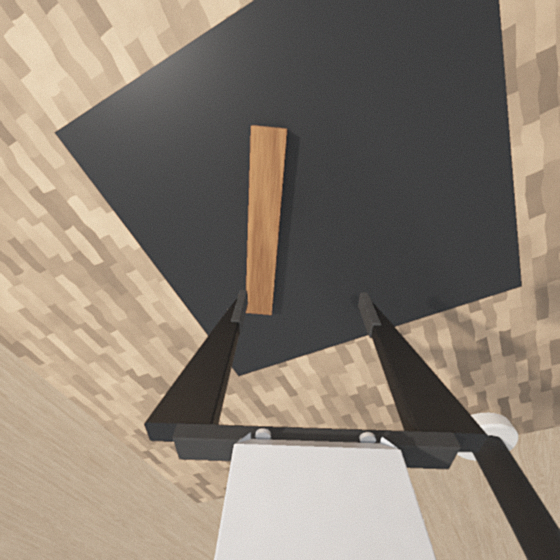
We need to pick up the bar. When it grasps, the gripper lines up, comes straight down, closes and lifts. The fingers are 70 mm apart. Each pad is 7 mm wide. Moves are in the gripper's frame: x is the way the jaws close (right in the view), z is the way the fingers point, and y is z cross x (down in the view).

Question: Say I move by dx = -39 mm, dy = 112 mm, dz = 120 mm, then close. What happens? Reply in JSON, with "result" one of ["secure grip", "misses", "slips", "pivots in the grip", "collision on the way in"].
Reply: {"result": "misses"}

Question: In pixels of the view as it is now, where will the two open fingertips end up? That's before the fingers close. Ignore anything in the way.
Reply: (233, 320) and (292, 321)

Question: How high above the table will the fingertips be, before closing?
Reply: 9 mm

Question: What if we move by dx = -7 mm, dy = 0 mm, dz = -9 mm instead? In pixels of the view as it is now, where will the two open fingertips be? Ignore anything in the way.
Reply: (234, 304) and (349, 307)

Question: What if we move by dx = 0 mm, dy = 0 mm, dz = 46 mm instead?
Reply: (255, 264) and (346, 265)
